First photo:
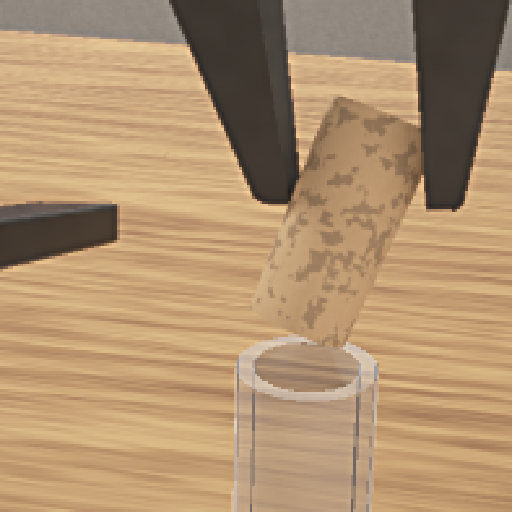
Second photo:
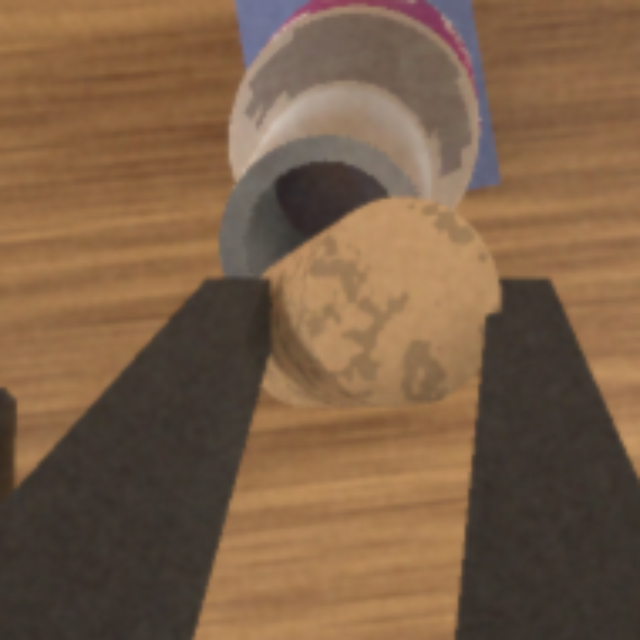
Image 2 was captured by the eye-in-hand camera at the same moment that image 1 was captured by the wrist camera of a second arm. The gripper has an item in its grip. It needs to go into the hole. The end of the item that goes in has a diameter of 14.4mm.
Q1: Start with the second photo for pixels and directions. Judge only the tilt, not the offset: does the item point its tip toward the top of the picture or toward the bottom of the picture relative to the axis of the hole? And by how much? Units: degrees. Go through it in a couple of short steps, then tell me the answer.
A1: Tip at (314, 328)
20 mm back along its center line: (372, 310)
If it were straight, that would be at (296, 400)
The difference has a component of 81.0 px toward the top of the picture
At about 12.86 px/mm, that's 81.0 / 12.86 = 6.3 mm
Its rear end leans asin(6.3 / 20) = 18° that way, so its tip points toward the bottom of the picture
Final answer: Down, 18°
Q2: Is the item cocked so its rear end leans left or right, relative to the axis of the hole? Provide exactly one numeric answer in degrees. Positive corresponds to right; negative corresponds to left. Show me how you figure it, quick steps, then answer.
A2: Tip at (314, 328)
20 mm back along its center line: (372, 310)
If it were straight, that would be at (296, 400)
The difference has a component of 74.2 px right
At about 12.7 px/mm, that's 74.2 / 12.7 = 5.8 mm
Its rear end leans asin(5.8 / 20) = 17° that way, so its tip points left
Final answer: 17
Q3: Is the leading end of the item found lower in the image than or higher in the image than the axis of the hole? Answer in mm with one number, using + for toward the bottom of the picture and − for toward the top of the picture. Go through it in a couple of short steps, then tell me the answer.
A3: Tip at (314, 328), hole at (324, 240)
Gap along the axis ≈ 8.4 mm
Pushed straight in, it lands at (321, 303)
Its miss has a component of 62.8 px toward the bottom of the picture
Scale that way ≈ 10.7 px/mm
Offset = 62.8 / 10.7 = 5.9 mm
Final answer: 5.9
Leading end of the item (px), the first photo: (297, 326)
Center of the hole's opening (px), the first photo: (307, 366)
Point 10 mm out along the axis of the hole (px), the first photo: (310, 298)
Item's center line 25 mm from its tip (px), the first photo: (371, 149)
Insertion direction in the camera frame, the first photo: [-0.04, 0.97, 0.25]
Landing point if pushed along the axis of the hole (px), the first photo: (295, 385)
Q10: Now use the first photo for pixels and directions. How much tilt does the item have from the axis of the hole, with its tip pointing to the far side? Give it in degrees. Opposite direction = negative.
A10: -15
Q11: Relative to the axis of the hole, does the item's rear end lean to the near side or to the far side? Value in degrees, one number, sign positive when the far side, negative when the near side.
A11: 15
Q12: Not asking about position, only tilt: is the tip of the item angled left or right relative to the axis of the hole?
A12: Left
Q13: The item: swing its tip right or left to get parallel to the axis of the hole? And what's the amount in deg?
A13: Right, 21°
